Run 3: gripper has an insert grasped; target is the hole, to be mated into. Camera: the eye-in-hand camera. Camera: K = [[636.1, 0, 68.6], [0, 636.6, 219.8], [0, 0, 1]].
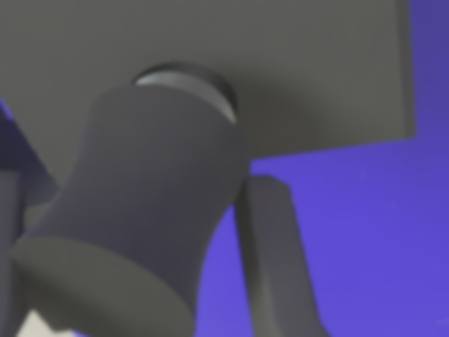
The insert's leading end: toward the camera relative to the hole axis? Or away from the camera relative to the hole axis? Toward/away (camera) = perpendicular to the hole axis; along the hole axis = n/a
toward
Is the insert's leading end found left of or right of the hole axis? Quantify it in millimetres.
0 mm
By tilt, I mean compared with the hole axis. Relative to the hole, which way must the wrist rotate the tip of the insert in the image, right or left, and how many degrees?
Left, 11.7 degrees
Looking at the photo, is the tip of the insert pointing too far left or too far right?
It's pointing too far right.
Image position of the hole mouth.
[180, 106]
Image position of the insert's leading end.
[180, 114]
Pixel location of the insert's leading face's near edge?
[186, 74]
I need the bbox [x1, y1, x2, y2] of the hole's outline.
[125, 62, 237, 144]
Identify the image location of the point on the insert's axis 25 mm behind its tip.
[104, 284]
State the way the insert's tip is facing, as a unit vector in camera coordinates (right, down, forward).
[0.39, -0.76, 0.51]
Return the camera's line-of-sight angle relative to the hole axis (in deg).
43.3 degrees
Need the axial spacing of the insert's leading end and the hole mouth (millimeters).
3 mm
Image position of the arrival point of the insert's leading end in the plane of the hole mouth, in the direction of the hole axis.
[183, 96]
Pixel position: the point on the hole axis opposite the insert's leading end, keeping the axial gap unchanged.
[177, 124]
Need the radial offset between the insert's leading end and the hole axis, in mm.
2 mm
